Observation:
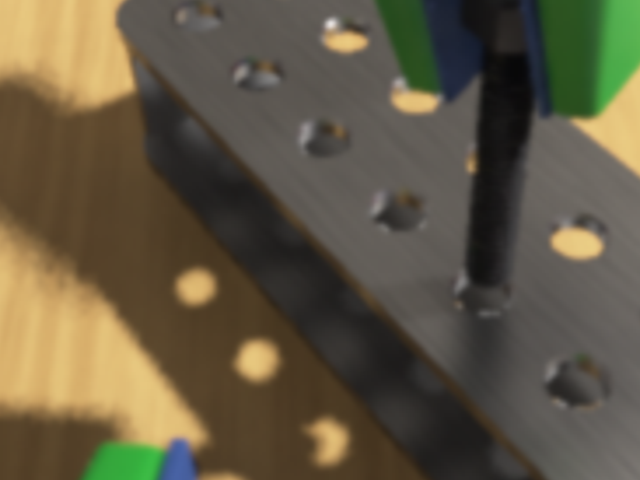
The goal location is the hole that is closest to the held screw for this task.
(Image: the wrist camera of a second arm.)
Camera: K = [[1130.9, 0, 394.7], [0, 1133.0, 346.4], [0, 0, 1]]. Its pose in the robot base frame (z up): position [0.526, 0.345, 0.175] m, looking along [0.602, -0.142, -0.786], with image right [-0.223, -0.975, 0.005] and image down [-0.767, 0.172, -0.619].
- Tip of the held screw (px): (488, 272)
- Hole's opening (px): (483, 289)
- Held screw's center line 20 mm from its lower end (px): (498, 180)
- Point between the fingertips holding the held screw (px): (528, 75)
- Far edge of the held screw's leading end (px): (489, 255)
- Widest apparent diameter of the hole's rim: 56 px
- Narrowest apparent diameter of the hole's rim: 42 px
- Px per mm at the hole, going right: 6.2
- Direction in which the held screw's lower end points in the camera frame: [-0.01, 0.62, 0.78]
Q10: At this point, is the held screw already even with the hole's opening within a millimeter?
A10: No
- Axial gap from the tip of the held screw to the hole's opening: 4 mm
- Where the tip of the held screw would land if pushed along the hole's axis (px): (486, 289)
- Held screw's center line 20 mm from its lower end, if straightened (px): (497, 180)
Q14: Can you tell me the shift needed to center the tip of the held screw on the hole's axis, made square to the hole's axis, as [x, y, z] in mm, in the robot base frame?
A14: [0.1, 0.5, 0.0]
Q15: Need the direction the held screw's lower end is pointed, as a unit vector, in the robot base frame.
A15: [0.00, 0.00, -1.00]
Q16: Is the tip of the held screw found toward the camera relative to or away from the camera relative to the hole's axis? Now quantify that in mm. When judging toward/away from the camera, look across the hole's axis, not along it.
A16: 0 mm
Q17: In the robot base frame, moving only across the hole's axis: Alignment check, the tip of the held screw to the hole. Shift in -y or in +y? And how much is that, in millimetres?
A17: 1 mm +y
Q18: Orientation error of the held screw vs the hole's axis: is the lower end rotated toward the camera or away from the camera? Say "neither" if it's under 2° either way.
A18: neither
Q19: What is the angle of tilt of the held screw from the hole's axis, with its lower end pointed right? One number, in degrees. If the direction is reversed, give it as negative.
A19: 0
